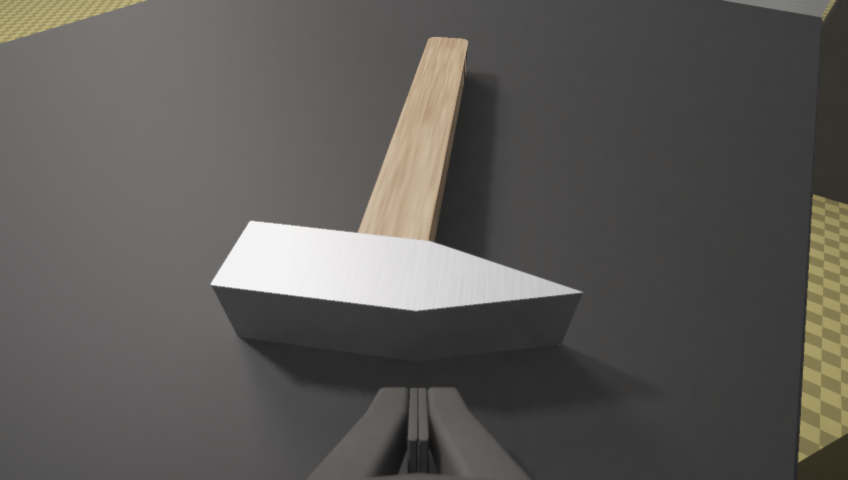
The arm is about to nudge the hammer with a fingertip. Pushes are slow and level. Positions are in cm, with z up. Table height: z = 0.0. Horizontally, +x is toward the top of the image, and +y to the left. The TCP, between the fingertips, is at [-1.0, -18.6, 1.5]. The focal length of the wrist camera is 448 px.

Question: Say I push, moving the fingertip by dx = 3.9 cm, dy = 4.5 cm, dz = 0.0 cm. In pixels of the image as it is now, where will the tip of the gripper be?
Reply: [296, 302]

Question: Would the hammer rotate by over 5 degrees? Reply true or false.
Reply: true
